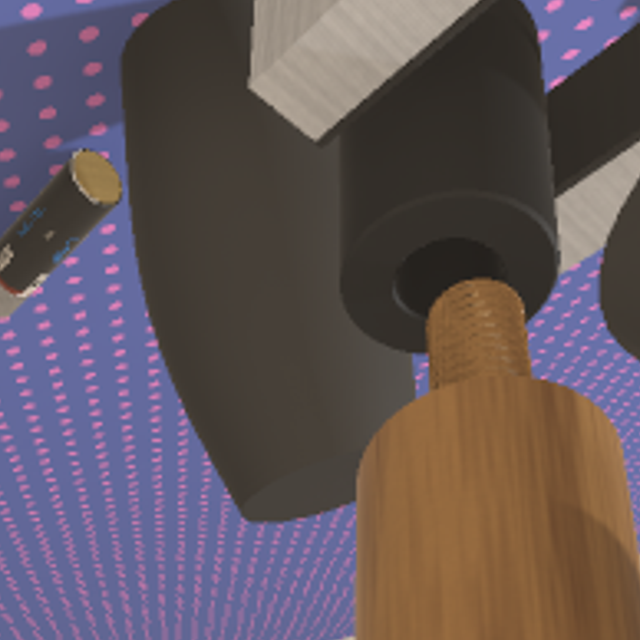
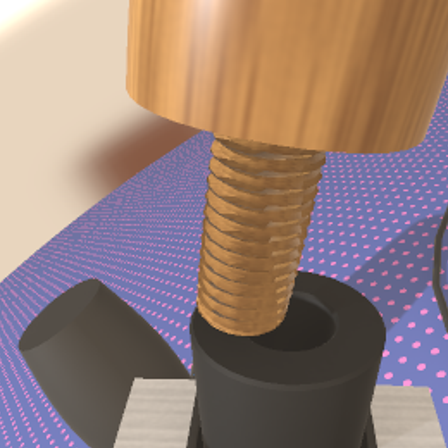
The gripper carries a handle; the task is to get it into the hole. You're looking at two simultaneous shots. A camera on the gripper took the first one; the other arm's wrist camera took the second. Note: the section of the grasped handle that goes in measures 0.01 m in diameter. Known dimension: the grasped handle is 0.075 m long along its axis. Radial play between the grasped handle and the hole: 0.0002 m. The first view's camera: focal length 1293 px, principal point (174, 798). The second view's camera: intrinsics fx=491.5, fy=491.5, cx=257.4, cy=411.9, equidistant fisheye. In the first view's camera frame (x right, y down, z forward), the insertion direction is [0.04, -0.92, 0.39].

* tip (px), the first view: (475, 319)
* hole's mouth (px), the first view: (448, 281)
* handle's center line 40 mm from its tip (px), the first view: (497, 615)
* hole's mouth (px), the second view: (288, 318)
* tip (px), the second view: (241, 305)
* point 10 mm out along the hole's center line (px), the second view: (292, 235)
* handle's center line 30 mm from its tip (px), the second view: (292, 20)
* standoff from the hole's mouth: 1.0 mm
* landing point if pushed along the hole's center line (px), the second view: (241, 313)
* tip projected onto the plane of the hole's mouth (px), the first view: (474, 311)

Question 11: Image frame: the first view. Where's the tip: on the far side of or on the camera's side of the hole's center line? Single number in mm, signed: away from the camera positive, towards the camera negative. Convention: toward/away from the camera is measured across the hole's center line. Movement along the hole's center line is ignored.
4.5

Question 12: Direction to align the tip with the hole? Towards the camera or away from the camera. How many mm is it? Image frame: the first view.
towards, 4.5 mm

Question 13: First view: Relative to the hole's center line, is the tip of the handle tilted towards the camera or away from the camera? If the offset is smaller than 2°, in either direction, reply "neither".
away

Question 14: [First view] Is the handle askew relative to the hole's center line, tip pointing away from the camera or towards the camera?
away

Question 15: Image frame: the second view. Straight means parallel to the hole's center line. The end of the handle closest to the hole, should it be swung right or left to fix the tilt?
It should be swung right.

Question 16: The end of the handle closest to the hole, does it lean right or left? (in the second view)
It leans left.
